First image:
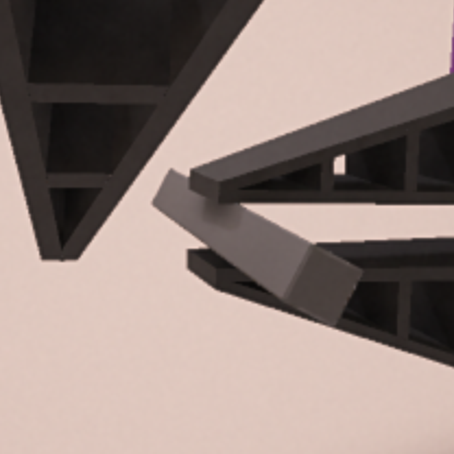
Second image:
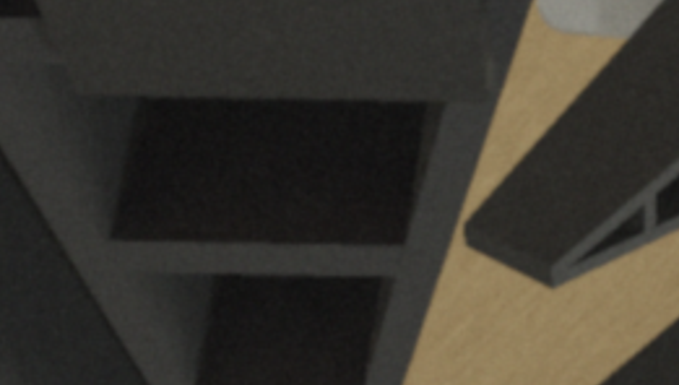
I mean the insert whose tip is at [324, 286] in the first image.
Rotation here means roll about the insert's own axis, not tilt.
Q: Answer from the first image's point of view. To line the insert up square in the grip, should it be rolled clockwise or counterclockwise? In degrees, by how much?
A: 27° counterclockwise

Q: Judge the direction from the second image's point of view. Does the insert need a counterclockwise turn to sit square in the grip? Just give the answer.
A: No

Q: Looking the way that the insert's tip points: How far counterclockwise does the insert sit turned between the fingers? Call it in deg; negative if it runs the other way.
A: 27

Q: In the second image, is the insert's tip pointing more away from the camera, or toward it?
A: Away

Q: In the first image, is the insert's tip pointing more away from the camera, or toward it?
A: Toward

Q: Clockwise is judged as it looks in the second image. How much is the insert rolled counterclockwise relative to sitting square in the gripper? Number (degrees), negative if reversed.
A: 27
